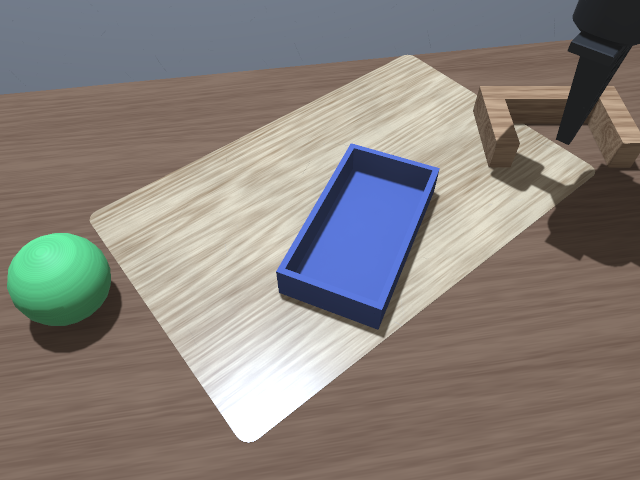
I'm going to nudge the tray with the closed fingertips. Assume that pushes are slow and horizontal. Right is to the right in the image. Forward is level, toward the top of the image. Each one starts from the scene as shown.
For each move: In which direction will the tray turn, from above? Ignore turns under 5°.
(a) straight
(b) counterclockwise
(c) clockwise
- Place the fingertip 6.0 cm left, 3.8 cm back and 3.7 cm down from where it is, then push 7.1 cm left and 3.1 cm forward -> b
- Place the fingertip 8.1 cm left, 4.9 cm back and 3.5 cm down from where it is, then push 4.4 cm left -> a
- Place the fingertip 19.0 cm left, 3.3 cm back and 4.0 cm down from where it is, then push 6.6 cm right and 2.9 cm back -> b
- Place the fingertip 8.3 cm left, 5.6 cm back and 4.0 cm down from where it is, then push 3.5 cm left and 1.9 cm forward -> b
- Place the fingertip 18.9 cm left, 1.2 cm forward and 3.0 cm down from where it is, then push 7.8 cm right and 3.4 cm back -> c
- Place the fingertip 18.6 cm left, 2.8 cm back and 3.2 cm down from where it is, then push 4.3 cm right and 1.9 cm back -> a
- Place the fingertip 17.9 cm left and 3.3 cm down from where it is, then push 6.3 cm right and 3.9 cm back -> c
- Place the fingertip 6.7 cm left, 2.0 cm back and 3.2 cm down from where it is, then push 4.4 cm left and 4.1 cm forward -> b
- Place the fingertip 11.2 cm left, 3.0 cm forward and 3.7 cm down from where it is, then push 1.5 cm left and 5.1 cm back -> a
